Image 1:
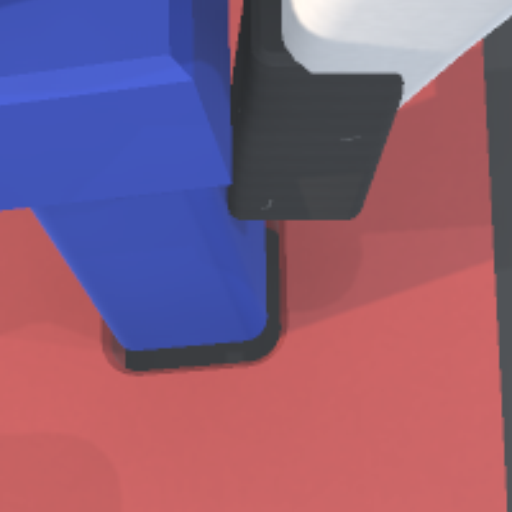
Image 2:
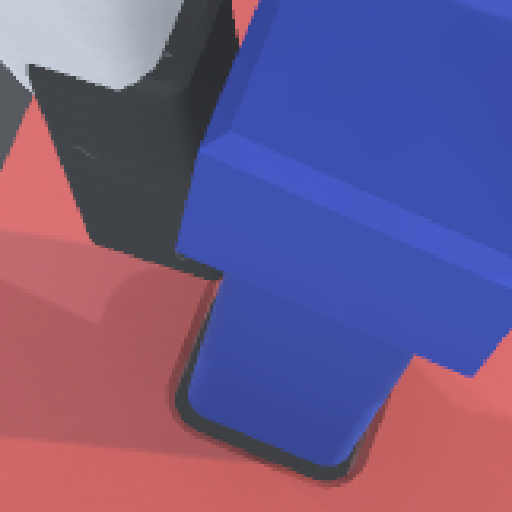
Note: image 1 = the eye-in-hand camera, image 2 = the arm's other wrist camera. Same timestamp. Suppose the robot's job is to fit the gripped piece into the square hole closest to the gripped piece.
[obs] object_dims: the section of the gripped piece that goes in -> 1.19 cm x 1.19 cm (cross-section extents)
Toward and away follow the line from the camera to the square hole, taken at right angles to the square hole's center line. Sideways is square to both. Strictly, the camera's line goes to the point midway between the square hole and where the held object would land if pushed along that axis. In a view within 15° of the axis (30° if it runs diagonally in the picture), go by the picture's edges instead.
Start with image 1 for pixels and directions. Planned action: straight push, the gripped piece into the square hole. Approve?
Yes. It's lined up and straight, so push it straight in.

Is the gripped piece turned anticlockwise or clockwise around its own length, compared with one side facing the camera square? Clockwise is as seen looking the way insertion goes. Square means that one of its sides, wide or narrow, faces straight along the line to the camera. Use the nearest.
clockwise
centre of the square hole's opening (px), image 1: [192, 282]
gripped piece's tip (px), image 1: [190, 273]
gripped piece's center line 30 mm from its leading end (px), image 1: [93, 74]
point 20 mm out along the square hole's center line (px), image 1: [135, 164]
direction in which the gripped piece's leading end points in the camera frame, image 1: [0.24, 0.20, 0.95]
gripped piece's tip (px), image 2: [291, 364]
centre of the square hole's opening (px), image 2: [289, 366]
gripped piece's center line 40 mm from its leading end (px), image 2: [418, 91]
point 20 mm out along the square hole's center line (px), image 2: [340, 256]
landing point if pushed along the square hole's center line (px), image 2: [288, 369]
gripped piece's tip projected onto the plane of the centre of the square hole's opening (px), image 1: [192, 279]
